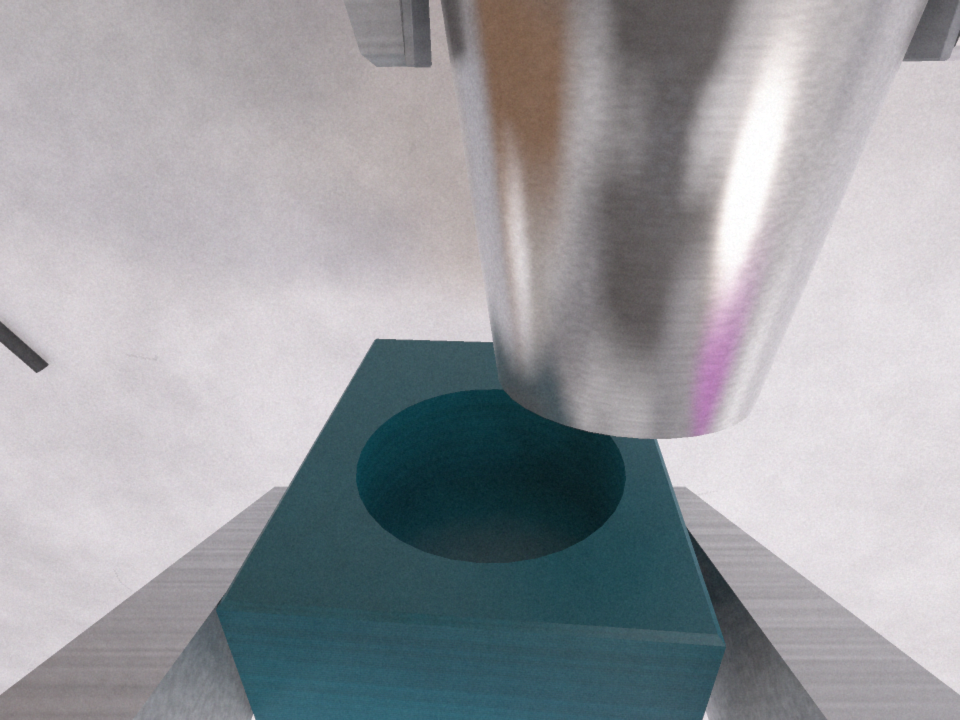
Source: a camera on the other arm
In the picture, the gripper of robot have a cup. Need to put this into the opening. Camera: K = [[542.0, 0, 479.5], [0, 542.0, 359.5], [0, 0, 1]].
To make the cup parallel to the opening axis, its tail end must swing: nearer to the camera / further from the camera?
nearer

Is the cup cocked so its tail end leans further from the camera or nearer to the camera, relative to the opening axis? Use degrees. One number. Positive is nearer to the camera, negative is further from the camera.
-6.1
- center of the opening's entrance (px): (490, 457)
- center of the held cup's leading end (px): (620, 376)
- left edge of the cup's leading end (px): (499, 368)
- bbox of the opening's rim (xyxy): [356, 389, 625, 562]
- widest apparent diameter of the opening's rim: 269 px
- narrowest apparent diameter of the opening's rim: 173 px
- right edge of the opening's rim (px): (625, 469)
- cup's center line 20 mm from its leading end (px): (640, 197)
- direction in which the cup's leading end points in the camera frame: [0.00, 0.93, 0.38]
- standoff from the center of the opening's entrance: 12.0 mm
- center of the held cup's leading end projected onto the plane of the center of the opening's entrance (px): (609, 458)
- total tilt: 6.1°
